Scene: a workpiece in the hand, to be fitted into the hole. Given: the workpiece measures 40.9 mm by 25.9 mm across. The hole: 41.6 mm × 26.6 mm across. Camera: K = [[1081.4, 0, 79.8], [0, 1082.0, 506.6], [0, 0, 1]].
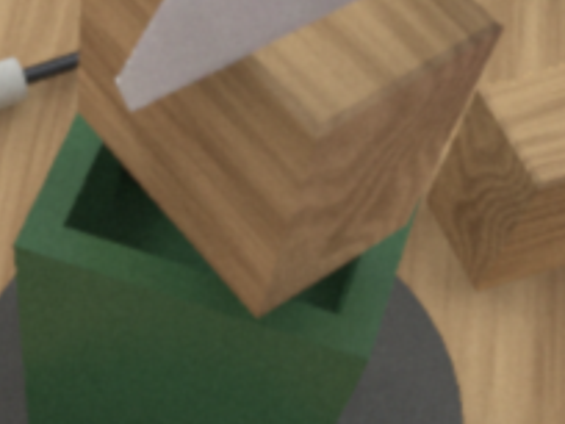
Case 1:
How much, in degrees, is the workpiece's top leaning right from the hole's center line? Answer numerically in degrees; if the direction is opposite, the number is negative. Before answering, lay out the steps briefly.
Lower end at (237, 170)
20 mm back along its center line: (263, 63)
If it were straight, that would be at (260, 61)
The difference has a component of 3.0 px right
At about 8.22 px/mm, that's 3.0 / 8.22 = 0.4 mm
Its top leans asin(0.4 / 20) = 1° that way, so its lower end points left
Answer: 1
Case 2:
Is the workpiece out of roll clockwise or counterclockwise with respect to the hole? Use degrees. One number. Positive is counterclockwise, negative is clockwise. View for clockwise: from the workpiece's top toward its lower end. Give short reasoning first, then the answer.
Across its lower end, its midline runs from (153, 78) to (327, 269)
Matched to the hole, that would run from (105, 127) to (373, 213)
So it's rolled about 34° clockwise
Answer: -34
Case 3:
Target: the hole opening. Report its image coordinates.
(228, 198)
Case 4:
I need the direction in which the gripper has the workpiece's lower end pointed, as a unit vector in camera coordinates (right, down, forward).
[-0.02, 0.36, 0.93]
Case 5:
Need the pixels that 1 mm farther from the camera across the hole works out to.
5.6
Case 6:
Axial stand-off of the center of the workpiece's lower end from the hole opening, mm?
7.4 mm
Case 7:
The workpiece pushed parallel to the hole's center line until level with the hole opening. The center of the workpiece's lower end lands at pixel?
(230, 204)
